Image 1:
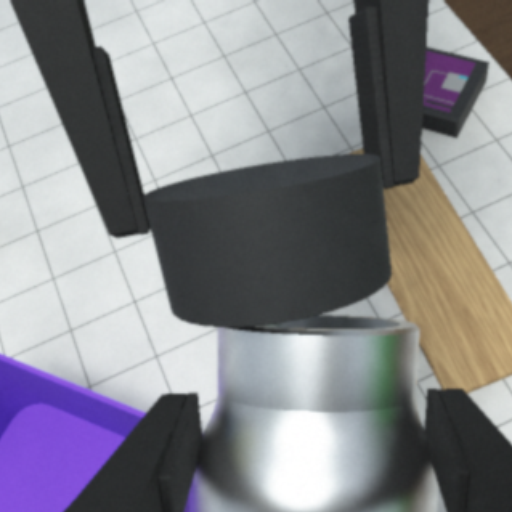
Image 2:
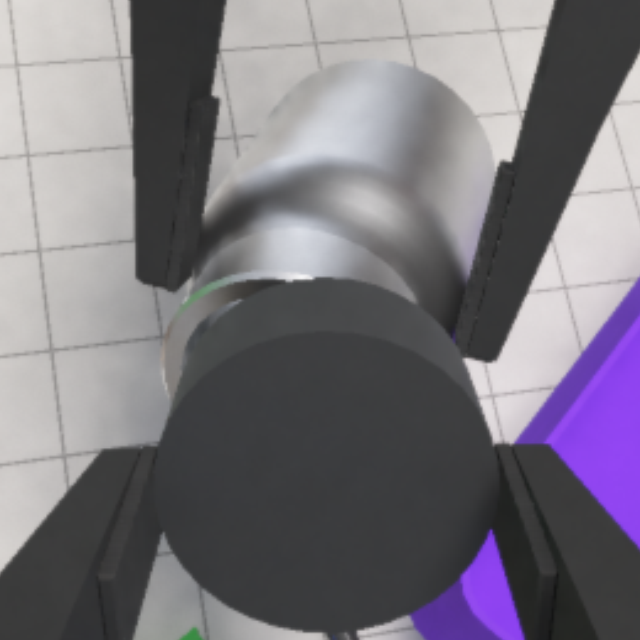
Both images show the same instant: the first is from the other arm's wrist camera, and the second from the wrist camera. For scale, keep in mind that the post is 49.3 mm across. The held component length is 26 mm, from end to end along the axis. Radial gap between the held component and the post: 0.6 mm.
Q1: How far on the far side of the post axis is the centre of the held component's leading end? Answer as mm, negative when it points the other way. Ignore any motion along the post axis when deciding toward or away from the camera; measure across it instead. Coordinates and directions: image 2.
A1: -3.3

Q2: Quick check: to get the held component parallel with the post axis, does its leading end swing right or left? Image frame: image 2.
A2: right

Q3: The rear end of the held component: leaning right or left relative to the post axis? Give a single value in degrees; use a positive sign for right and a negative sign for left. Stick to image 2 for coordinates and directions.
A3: 8

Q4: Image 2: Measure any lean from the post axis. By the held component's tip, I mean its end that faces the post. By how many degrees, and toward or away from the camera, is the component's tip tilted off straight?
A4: 16 degrees, away from the camera.

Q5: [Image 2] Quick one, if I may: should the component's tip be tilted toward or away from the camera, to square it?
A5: Toward

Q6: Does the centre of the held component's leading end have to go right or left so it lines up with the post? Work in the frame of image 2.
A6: left
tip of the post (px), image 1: [318, 321]
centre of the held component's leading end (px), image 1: [281, 287]
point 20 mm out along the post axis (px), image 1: [320, 238]
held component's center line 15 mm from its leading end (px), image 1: [270, 225]
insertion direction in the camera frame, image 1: [-0.02, 0.99, 0.17]
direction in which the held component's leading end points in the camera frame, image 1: [0.15, 0.90, 0.40]
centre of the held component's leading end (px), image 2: [325, 420]
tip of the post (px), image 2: [285, 390]
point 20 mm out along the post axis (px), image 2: [257, 458]
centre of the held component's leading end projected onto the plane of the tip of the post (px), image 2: [334, 394]
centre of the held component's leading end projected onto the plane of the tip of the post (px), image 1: [280, 321]
